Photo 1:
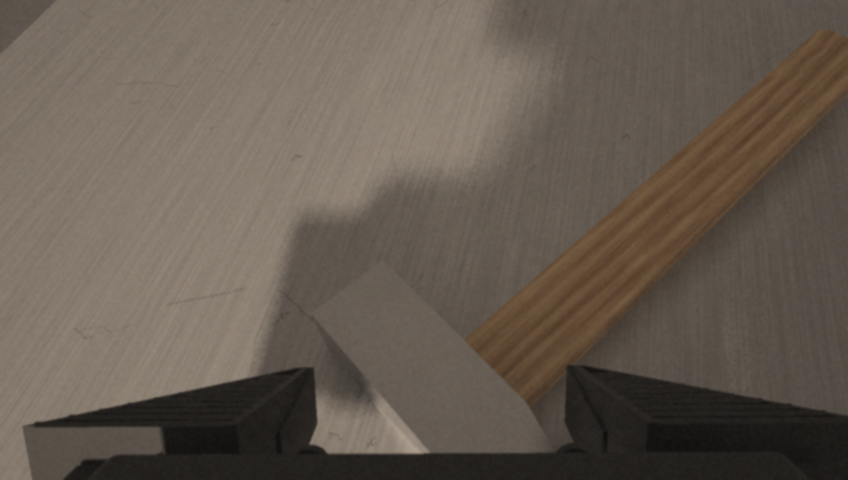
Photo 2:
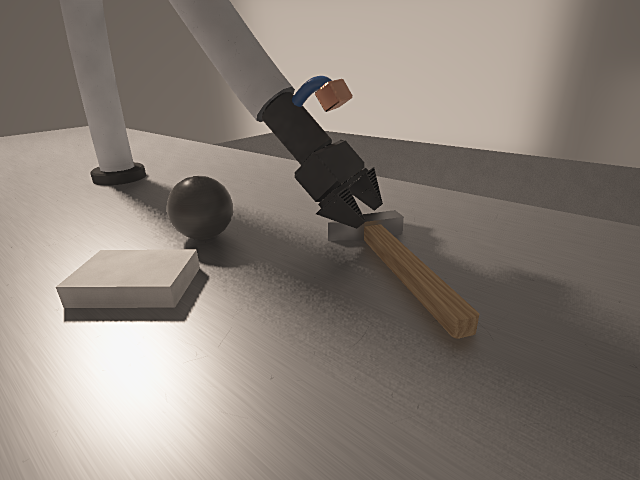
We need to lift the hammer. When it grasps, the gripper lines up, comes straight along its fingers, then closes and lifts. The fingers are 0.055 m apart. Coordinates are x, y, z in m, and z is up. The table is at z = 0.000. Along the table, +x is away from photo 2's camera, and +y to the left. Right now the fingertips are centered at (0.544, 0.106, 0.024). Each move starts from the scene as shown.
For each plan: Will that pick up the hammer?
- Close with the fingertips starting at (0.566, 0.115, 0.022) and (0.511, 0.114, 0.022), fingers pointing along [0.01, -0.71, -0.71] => Yes
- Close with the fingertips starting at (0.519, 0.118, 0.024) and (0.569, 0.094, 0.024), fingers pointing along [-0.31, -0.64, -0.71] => No
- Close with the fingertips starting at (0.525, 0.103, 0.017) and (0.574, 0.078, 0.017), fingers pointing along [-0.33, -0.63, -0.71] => No
